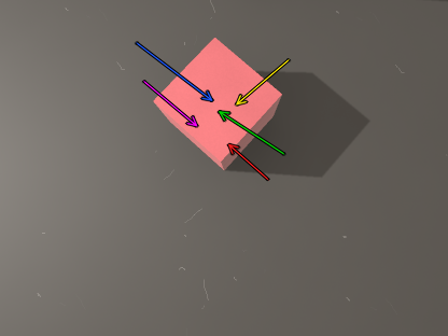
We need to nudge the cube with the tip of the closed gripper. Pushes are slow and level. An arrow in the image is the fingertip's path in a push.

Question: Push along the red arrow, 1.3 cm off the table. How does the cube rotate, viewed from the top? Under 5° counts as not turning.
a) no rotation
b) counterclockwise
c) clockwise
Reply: c
